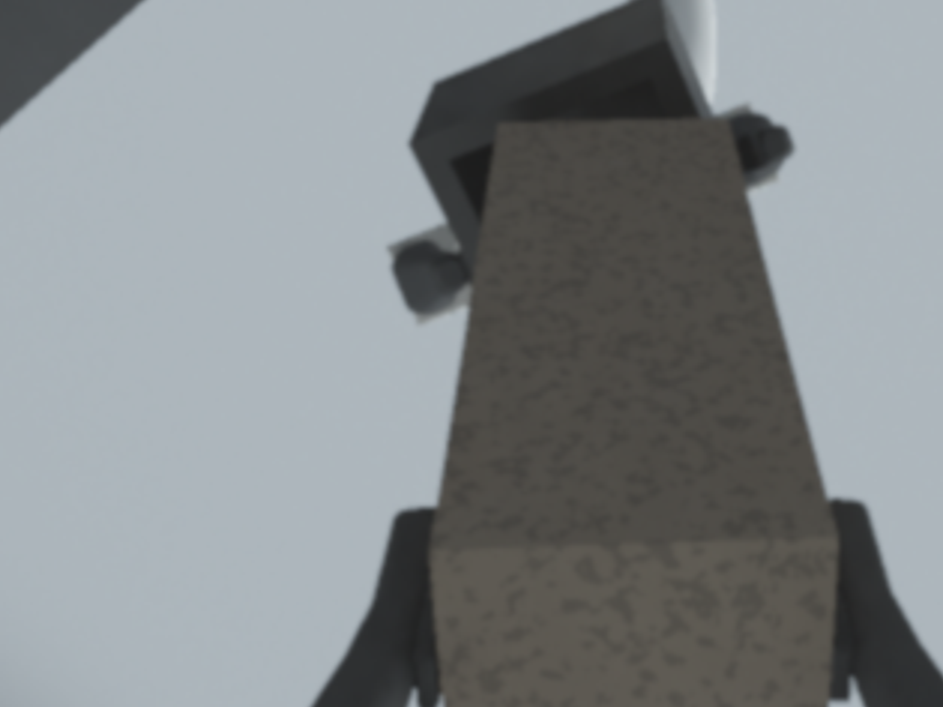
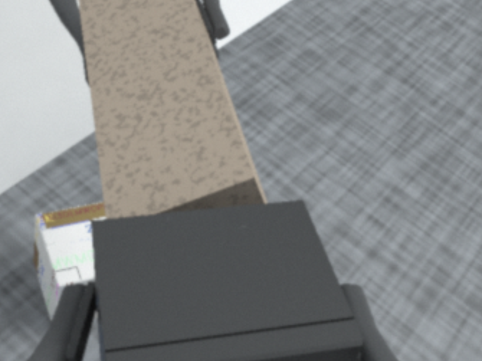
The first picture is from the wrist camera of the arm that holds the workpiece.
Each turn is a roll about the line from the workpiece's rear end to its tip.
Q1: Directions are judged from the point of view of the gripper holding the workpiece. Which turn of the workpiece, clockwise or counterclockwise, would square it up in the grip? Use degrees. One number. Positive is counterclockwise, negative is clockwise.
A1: 0
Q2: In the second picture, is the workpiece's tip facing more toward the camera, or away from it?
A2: toward
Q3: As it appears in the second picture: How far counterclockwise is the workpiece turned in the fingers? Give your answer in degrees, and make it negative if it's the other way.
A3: 0
